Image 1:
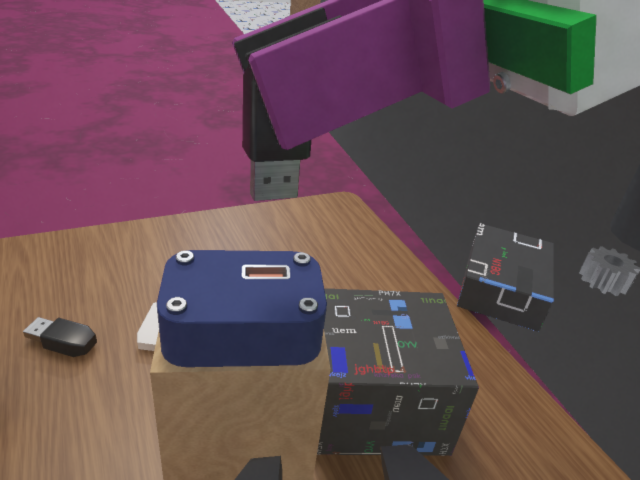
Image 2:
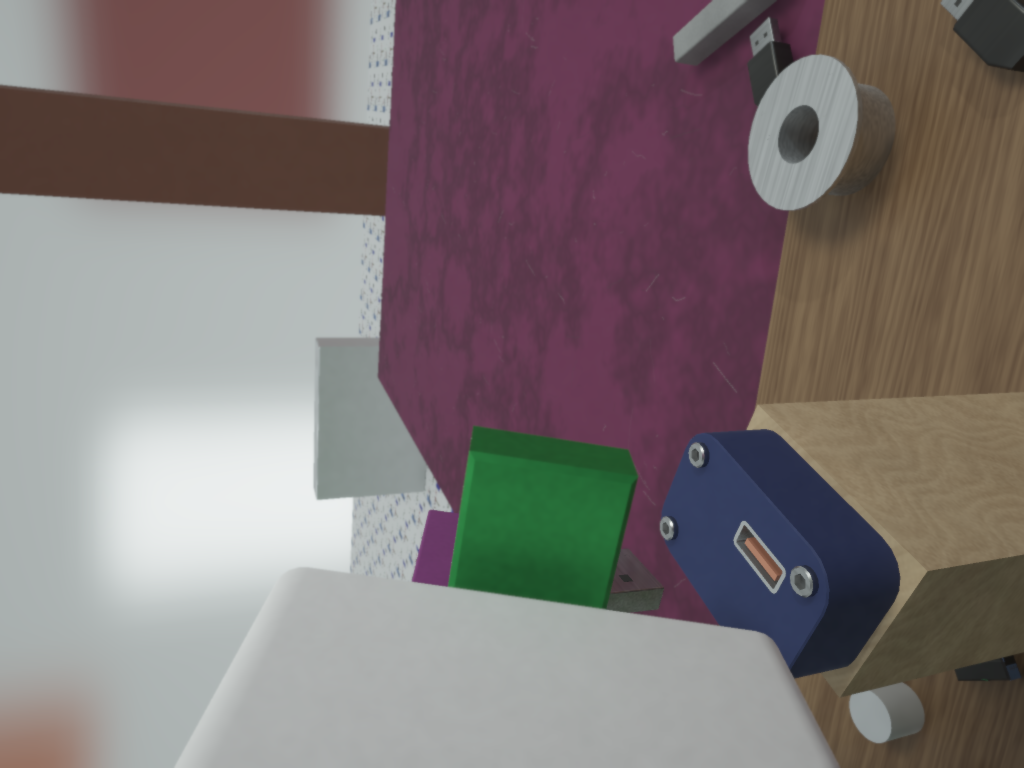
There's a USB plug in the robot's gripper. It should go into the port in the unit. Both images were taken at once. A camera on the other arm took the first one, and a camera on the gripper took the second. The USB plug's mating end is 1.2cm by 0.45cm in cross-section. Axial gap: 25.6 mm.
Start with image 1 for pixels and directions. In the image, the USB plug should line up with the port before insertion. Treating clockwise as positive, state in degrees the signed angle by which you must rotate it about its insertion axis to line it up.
+13°
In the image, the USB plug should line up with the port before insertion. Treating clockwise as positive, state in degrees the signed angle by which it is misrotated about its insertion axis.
-13°
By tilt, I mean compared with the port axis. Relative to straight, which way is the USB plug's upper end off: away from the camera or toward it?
Its upper end is off away from the camera.
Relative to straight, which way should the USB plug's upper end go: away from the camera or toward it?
Its upper end should go toward the camera.
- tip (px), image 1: (273, 196)
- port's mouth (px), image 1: (266, 271)
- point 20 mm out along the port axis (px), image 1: (269, 213)
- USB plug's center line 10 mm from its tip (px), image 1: (275, 160)
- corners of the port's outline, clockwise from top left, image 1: (245, 266), (286, 267), (287, 277), (244, 276)
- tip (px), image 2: (643, 577)
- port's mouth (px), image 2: (758, 556)
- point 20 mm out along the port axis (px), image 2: (668, 569)
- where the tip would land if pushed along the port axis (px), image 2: (761, 560)
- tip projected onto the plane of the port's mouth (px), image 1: (269, 272)
